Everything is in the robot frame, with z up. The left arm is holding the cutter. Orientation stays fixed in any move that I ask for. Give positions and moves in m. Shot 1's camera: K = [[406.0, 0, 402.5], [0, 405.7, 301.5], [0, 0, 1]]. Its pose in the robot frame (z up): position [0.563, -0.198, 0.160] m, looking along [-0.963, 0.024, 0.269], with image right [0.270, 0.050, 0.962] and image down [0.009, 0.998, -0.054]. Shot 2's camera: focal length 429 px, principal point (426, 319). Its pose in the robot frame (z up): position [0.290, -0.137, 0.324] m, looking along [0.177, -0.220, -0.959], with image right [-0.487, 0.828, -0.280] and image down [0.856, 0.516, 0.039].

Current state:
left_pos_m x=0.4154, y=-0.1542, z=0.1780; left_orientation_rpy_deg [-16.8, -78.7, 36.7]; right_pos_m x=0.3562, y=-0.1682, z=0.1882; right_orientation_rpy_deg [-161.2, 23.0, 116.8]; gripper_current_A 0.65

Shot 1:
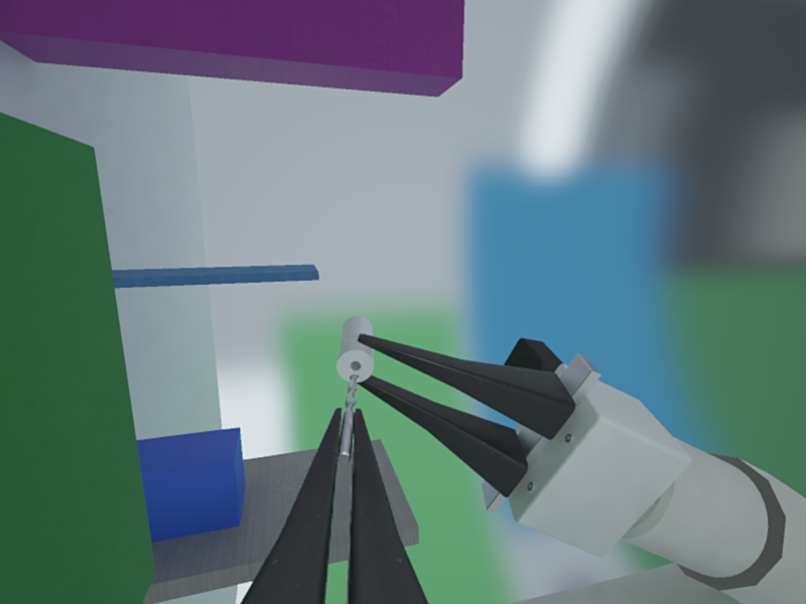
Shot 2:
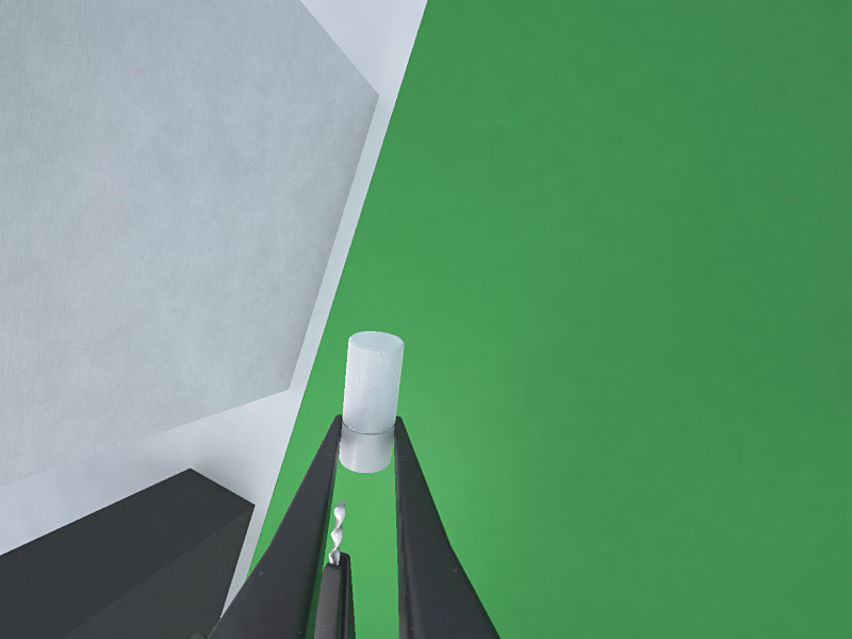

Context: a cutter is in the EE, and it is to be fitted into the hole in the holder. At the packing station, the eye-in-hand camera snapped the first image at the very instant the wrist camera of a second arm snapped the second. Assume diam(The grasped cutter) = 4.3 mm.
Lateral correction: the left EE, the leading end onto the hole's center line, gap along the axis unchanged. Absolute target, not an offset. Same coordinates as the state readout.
x=0.4128, y=-0.1469, z=0.1779

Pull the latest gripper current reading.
0.65 A
